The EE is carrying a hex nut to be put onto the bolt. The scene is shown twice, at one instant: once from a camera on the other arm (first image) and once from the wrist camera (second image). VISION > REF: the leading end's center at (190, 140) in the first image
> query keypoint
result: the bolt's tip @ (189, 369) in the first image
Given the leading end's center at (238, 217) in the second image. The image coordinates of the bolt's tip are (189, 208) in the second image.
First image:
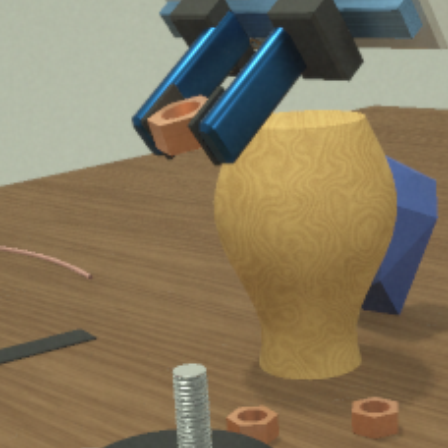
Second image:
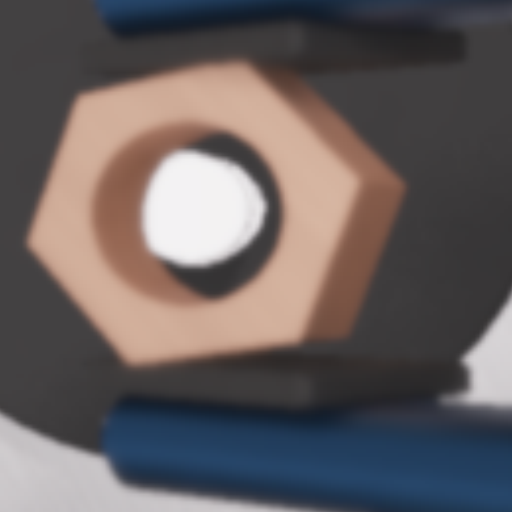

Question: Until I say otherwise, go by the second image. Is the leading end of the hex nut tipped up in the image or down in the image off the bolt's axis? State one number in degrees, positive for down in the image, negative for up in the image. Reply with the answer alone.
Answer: 1
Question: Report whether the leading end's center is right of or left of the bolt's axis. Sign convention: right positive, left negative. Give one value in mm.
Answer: 5.8
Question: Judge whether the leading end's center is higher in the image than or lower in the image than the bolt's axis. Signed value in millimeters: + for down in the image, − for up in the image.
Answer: 0.7
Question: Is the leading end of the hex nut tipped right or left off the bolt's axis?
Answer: right
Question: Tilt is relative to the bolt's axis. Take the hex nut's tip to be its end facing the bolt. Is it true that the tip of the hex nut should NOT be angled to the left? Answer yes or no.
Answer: no
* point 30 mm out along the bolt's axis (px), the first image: (181, 266)
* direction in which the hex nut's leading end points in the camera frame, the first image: [0.29, 0.81, 0.50]
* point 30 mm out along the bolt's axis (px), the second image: (167, 207)
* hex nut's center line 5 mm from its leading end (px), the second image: (207, 215)
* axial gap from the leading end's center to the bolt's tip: 63.2 mm
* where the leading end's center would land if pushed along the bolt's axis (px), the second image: (263, 216)
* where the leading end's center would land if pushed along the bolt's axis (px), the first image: (206, 364)
